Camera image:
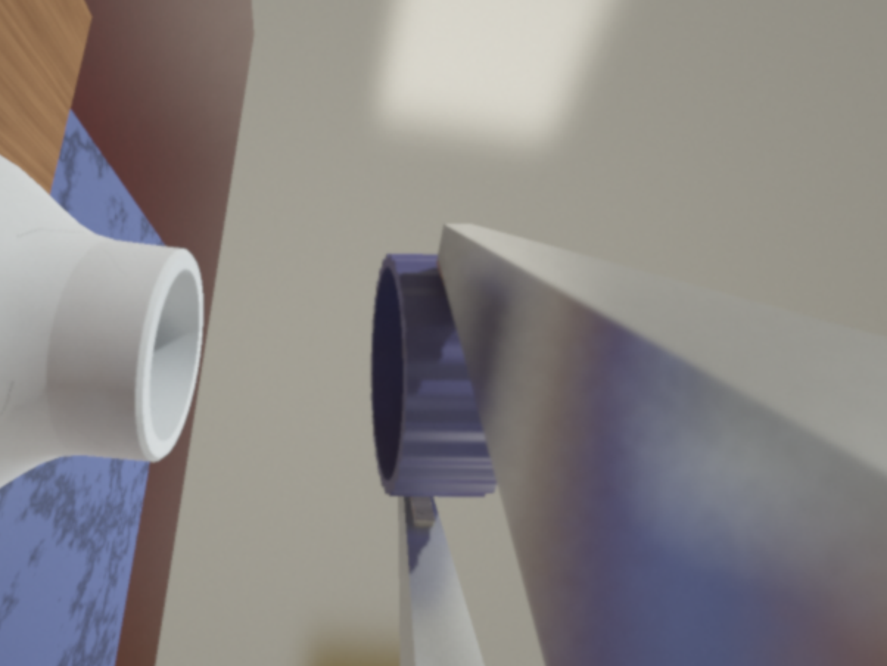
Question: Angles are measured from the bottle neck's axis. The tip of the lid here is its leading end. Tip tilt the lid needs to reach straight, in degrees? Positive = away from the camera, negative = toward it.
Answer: -4°
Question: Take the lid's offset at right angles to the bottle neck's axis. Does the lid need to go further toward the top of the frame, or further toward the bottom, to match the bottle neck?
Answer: Further toward the bottom
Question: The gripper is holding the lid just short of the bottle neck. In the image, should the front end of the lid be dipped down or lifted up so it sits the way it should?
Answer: up
